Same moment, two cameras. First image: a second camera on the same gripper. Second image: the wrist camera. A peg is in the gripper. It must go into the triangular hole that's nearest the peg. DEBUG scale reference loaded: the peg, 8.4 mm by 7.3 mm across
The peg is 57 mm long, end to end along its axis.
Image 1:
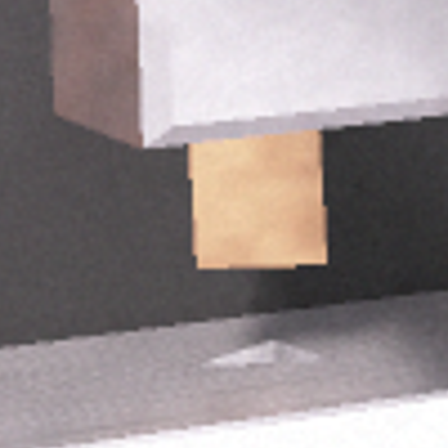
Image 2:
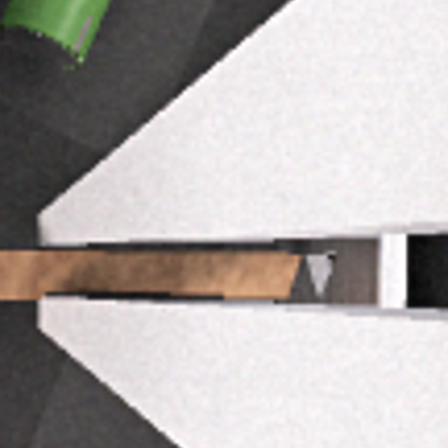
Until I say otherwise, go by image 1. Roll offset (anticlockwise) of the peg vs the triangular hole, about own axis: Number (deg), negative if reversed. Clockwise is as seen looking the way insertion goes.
0
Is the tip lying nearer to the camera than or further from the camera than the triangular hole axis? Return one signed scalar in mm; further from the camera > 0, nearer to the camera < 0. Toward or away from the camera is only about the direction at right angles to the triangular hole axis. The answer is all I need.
0.0
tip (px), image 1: (264, 260)
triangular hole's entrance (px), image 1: (269, 355)
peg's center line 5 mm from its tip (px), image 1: (259, 183)
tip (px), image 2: (287, 269)
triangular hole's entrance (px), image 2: (320, 269)
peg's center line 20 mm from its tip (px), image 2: (177, 268)
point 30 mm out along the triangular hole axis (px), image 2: (155, 267)
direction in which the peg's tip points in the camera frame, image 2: [0.95, 0.00, 0.32]
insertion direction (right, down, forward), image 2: [0.95, 0.01, 0.32]
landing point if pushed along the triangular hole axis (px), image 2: (320, 269)
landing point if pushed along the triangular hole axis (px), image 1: (269, 355)
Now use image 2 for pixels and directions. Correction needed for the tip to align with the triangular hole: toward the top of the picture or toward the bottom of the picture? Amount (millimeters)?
0.0 mm
